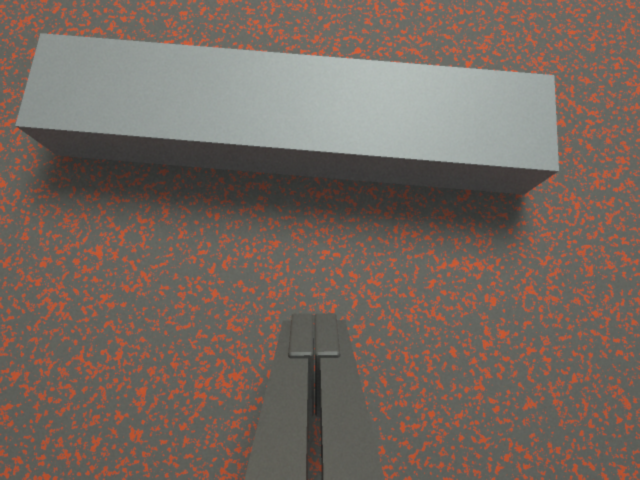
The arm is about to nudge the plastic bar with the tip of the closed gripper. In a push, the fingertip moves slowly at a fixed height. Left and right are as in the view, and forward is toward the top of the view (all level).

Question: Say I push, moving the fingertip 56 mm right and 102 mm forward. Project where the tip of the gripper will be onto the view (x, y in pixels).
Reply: (490, 12)

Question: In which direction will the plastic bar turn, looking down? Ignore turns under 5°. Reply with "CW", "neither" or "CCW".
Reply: CCW

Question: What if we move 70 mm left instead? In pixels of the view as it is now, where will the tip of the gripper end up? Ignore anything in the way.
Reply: (44, 342)

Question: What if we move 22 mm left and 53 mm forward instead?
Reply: (237, 153)

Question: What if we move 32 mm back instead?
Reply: (313, 476)
